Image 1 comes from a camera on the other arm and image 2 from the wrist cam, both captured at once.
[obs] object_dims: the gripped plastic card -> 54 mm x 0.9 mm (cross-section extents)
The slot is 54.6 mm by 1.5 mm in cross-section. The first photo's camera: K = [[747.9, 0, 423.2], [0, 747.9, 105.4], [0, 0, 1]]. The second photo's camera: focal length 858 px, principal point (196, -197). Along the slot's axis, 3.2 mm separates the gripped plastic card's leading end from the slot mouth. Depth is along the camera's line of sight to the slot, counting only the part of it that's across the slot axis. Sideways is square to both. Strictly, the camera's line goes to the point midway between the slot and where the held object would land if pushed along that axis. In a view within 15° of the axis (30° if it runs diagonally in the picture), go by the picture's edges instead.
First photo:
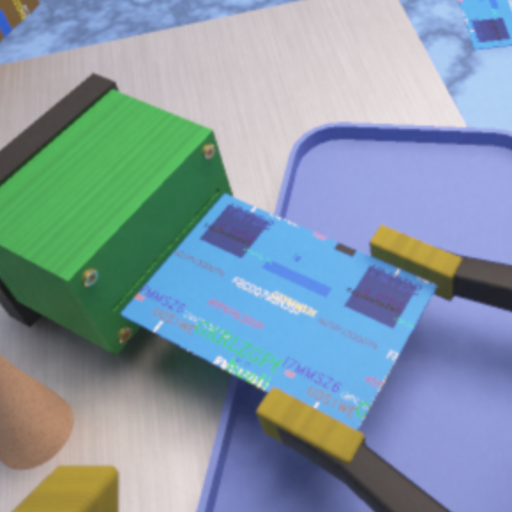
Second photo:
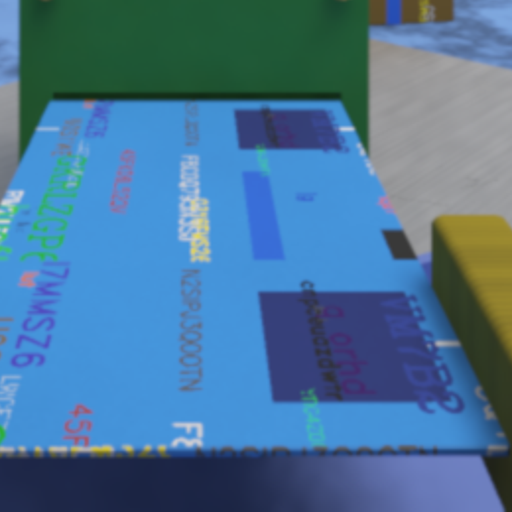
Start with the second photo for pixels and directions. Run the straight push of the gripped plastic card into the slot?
Yes. It's lined up and straight, so guide it straight in.
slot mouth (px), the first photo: (169, 246)
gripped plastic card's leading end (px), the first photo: (176, 250)
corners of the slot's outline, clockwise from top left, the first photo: (217, 190), (218, 192), (114, 309), (113, 307)
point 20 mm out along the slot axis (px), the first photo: (215, 268)
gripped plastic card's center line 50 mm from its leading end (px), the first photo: (299, 308)
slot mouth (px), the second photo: (196, 97)
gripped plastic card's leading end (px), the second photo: (195, 103)
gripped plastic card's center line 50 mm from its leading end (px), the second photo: (196, 240)
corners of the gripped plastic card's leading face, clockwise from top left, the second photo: (57, 101), (332, 100), (332, 105), (57, 106)
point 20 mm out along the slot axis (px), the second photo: (196, 138)
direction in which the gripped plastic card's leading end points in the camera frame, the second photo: [0.00, 0.00, 1.00]
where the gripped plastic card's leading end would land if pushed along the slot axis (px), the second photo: (195, 97)
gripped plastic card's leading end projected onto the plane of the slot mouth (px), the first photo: (168, 246)
